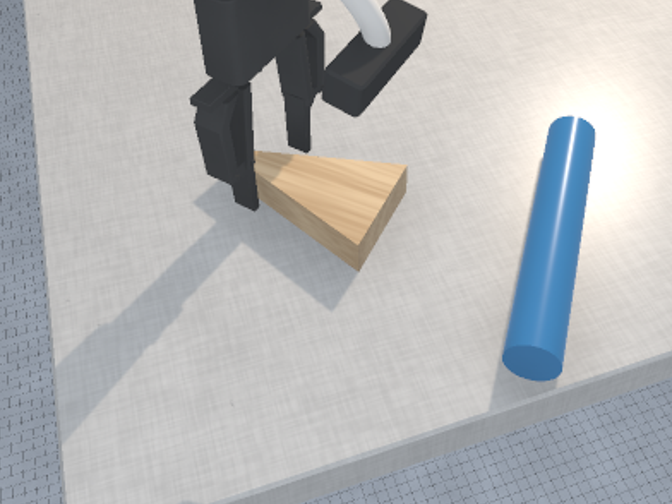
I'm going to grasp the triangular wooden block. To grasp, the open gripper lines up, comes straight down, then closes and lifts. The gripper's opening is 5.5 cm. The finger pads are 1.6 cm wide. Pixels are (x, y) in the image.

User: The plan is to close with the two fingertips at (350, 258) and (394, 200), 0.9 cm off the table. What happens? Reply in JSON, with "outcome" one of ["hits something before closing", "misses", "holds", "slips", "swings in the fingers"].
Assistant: {"outcome": "hits something before closing"}
